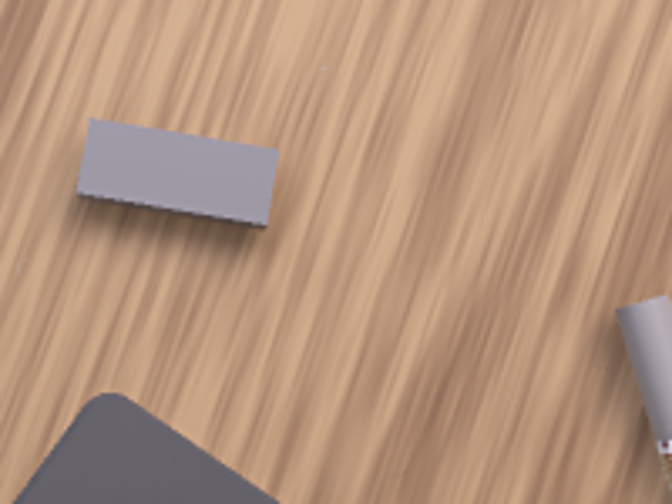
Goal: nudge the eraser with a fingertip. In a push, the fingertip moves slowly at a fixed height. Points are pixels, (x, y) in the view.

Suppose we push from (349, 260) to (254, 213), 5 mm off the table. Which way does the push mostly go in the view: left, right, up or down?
left

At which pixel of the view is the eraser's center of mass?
(178, 174)

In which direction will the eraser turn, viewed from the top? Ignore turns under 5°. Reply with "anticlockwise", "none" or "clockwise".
none
